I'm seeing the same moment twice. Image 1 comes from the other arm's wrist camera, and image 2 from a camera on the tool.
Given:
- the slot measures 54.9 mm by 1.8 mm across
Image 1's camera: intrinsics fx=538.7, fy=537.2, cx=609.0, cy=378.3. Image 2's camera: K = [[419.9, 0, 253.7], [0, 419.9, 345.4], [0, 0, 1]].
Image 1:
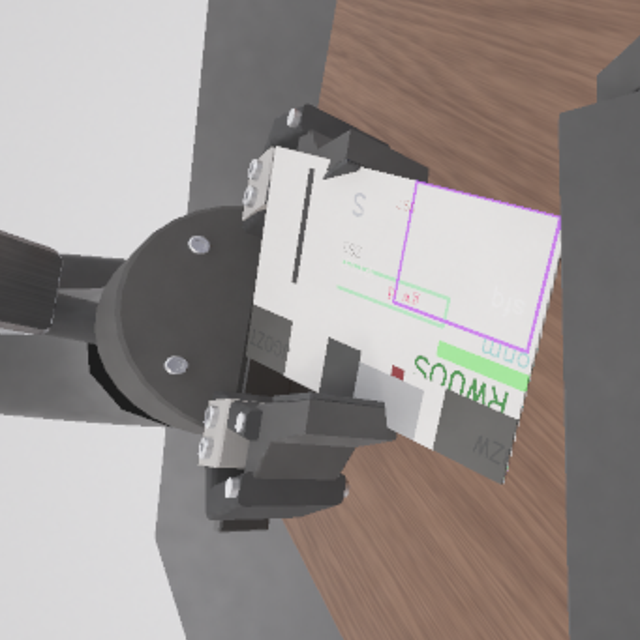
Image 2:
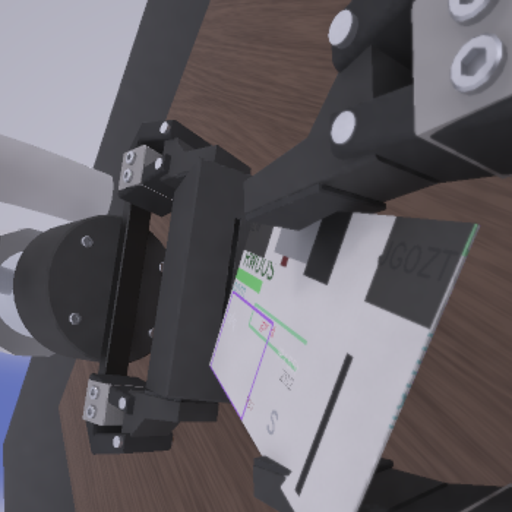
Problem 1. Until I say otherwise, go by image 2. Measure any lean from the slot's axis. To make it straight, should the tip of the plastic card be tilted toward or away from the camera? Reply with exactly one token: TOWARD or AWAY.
TOWARD

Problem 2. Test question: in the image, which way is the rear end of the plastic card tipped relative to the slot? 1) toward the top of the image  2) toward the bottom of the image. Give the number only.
2

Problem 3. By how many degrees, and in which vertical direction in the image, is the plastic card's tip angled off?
16° up

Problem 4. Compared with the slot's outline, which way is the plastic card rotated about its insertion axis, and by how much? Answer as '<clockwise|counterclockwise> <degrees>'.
clockwise 3

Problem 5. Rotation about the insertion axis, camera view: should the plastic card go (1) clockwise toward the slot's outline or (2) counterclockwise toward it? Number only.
2

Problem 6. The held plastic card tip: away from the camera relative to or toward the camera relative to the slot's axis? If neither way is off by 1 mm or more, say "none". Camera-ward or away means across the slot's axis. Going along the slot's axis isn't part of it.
Toward

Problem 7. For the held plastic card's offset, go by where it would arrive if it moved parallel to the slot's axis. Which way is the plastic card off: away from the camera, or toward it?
toward

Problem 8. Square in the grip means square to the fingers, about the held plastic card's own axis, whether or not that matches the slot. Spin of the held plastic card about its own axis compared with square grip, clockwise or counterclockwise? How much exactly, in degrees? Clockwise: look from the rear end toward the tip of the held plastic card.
Clockwise, 14 deg

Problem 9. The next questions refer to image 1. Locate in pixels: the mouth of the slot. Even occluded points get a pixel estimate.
[608, 360]

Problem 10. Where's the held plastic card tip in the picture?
[535, 358]

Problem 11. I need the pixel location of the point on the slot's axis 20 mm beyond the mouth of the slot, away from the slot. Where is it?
[520, 363]

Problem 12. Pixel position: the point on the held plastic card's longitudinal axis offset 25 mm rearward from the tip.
[439, 322]

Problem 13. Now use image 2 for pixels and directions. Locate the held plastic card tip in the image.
[233, 288]

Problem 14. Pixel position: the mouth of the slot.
[227, 293]

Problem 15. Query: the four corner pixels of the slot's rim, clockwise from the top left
[235, 219], [240, 220], [220, 368], [215, 367]

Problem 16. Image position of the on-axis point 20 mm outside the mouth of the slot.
[250, 285]

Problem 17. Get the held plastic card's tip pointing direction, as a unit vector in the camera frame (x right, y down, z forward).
[-0.31, -0.33, 0.89]

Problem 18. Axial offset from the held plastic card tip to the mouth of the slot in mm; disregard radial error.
14.2 mm

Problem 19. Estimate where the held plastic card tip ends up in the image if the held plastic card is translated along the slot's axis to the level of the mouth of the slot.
[218, 293]

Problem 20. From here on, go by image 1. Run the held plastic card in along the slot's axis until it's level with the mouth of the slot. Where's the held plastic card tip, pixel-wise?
[600, 355]

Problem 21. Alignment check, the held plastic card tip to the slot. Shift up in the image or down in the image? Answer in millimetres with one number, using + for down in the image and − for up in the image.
1.0

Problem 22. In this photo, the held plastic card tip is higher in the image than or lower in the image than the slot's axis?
Higher
